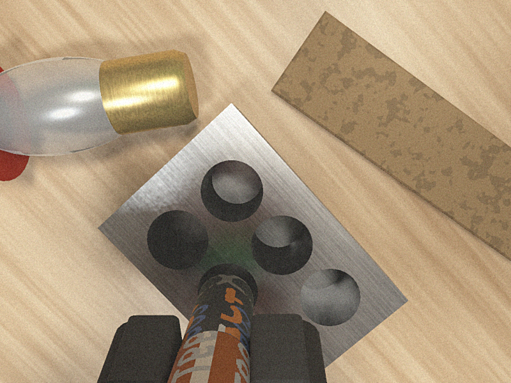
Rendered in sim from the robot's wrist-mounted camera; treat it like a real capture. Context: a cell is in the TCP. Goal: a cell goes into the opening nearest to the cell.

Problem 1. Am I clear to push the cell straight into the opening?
Yes. It's lined up and straight, so push it straight in.
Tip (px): (226, 299)
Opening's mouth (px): (227, 292)
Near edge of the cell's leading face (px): (231, 273)
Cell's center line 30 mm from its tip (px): (213, 363)
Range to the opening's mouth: 12.1 cm
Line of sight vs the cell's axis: 24°
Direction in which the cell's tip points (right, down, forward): [0.01, -0.16, 0.99]
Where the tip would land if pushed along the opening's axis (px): (227, 291)
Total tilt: 0°
